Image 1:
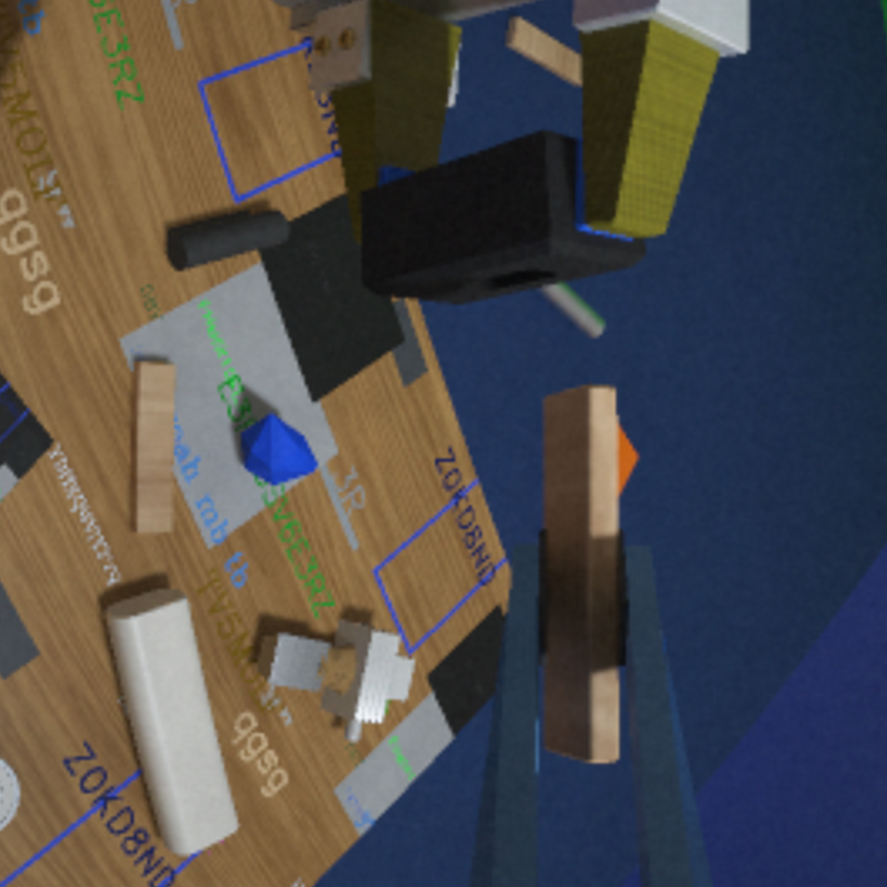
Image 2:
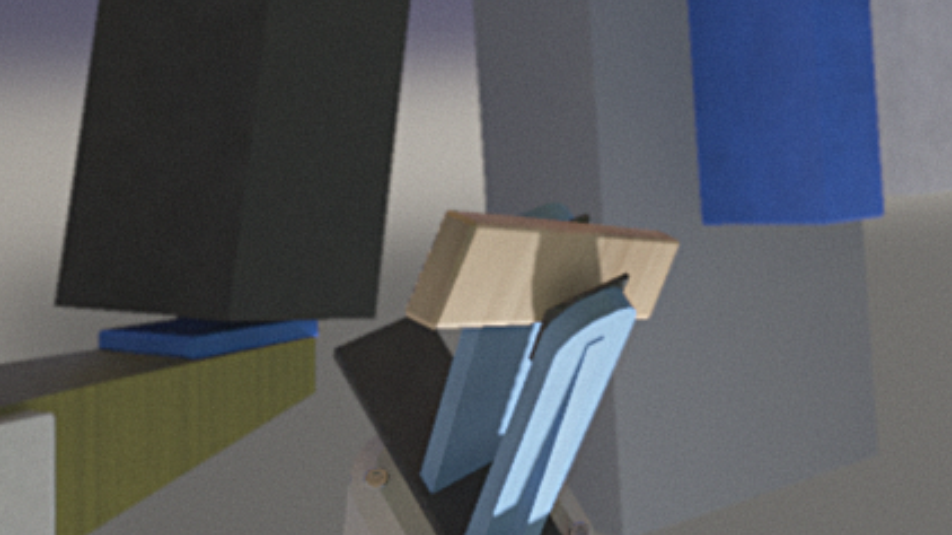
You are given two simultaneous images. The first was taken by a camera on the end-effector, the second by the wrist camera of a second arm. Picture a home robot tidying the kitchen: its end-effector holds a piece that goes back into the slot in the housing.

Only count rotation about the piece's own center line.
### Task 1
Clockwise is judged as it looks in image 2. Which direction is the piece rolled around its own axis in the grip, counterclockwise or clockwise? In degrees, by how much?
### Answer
Counterclockwise, 29°
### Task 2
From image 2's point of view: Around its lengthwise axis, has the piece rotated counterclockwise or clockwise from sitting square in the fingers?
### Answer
Counterclockwise
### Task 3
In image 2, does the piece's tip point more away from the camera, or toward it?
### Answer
Toward
